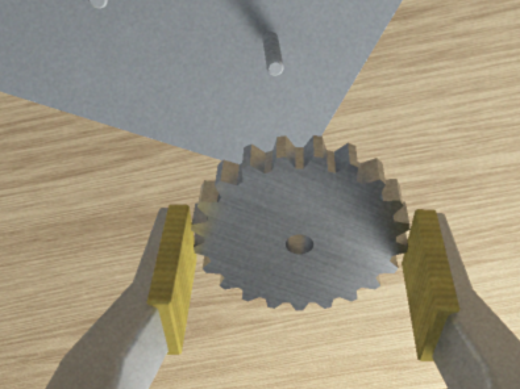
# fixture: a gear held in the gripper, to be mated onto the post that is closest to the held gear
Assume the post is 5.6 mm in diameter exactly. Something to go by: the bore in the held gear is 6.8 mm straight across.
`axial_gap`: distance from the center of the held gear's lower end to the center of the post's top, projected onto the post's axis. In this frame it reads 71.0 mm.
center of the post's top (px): (275, 68)
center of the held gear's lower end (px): (299, 223)
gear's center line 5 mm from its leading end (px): (299, 237)
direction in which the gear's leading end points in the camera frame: [0.03, -0.75, 0.66]
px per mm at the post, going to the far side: 2.8
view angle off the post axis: 29°
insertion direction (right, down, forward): [-0.08, -0.74, 0.67]
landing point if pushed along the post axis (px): (275, 78)
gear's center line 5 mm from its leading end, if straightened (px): (301, 237)
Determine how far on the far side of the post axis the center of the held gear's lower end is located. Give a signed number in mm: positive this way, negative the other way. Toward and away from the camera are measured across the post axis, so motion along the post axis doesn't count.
+3
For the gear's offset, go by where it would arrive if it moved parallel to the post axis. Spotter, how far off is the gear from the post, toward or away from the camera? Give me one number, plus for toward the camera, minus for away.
-3 mm
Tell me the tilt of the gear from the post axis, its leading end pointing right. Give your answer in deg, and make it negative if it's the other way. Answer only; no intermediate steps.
+6
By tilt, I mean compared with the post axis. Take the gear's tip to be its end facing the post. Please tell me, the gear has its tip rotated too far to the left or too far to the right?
Too far to the right.
